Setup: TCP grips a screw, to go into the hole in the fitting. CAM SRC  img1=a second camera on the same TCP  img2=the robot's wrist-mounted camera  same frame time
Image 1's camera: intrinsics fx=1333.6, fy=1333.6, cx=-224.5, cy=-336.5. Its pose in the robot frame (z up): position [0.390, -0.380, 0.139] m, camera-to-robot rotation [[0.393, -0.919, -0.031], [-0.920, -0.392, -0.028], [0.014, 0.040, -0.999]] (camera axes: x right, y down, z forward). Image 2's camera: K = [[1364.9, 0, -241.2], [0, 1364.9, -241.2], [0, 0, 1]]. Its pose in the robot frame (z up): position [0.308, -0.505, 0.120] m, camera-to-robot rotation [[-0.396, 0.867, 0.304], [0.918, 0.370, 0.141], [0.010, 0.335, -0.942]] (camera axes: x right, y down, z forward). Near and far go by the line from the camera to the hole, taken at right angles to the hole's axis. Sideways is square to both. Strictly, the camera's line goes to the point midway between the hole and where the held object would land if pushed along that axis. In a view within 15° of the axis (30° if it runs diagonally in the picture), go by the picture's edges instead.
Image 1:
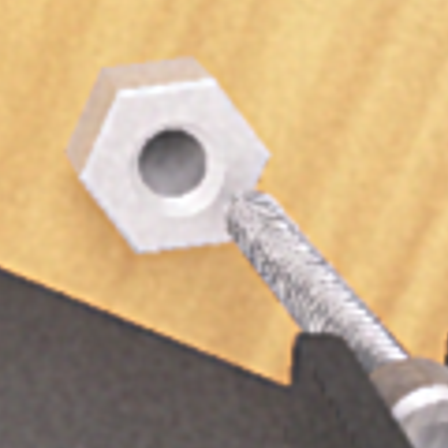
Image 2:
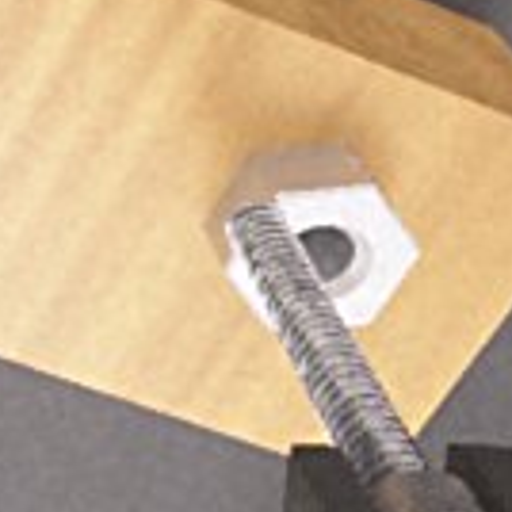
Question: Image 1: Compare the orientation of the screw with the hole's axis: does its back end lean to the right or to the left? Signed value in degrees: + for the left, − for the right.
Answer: 0
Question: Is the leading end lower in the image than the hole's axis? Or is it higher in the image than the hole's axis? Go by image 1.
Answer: lower
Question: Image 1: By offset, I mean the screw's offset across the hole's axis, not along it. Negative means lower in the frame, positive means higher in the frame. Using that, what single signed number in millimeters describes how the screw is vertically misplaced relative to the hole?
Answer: -4 mm
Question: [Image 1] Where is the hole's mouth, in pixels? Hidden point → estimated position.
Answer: (176, 168)
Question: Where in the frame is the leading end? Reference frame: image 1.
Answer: (251, 217)
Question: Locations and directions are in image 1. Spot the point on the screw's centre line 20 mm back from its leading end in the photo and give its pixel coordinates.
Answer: (356, 347)
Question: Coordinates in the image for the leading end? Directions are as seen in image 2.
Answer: (254, 223)
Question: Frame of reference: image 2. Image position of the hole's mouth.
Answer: (324, 263)
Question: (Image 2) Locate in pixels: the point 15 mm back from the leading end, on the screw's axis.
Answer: (328, 361)
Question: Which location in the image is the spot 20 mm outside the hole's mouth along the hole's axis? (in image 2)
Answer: (439, 461)
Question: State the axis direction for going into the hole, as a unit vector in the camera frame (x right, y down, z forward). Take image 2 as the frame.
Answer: [-0.01, -0.33, 0.94]
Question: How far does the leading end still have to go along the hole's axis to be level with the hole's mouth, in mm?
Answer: 0 mm
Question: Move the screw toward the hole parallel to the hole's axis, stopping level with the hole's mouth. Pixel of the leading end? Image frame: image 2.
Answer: (254, 222)
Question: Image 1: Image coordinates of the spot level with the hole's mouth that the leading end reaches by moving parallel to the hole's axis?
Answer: (250, 216)
